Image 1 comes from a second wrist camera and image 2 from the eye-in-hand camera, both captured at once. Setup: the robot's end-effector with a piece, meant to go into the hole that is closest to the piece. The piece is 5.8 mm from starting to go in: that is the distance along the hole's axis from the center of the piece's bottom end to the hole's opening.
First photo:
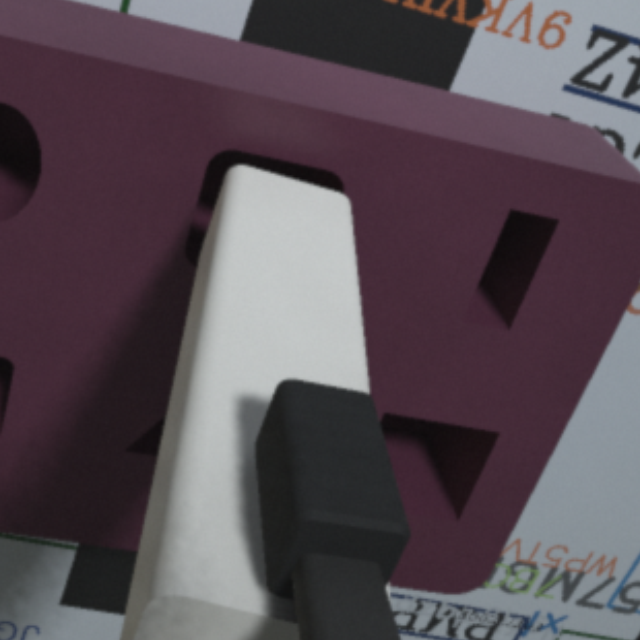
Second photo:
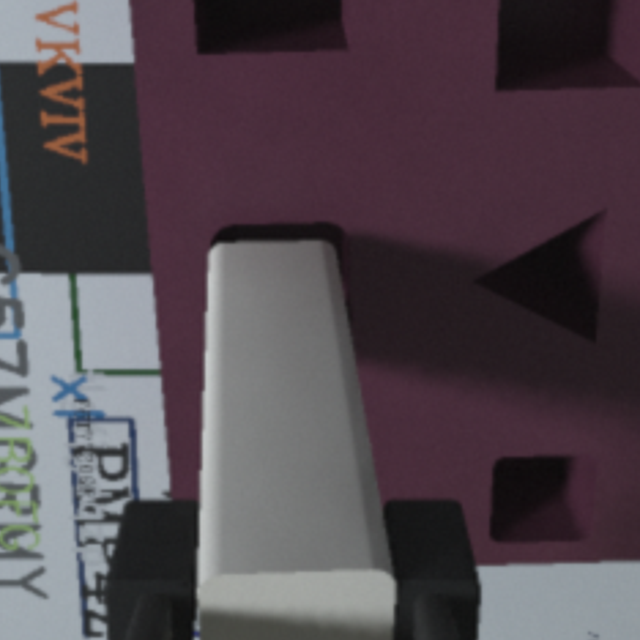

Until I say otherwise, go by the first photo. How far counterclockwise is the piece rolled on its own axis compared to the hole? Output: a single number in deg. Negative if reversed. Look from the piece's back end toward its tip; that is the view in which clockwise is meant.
-2
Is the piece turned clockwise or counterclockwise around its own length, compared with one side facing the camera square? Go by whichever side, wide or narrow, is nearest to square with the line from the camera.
Clockwise
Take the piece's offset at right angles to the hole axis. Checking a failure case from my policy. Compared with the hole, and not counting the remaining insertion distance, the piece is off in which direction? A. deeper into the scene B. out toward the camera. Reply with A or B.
B
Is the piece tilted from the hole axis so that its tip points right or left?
Right
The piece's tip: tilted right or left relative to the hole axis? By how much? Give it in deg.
Right, 6°
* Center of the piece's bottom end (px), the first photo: (273, 232)
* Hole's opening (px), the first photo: (263, 220)
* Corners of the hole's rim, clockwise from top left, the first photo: (212, 144), (350, 175), (310, 290), (179, 265)
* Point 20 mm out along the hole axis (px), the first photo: (271, 290)
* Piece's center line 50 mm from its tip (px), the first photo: (257, 482)
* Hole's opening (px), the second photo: (281, 287)
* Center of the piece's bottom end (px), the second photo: (272, 296)
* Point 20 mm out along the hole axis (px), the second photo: (281, 342)
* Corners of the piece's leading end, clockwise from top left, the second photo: (208, 243), (336, 240), (333, 347), (212, 350)
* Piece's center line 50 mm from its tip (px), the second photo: (287, 503)
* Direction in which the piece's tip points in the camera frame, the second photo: [-0.05, -0.46, 0.89]
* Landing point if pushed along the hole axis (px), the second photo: (273, 281)
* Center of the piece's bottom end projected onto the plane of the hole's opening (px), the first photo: (271, 215)
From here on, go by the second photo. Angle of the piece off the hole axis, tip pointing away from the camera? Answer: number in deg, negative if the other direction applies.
-5
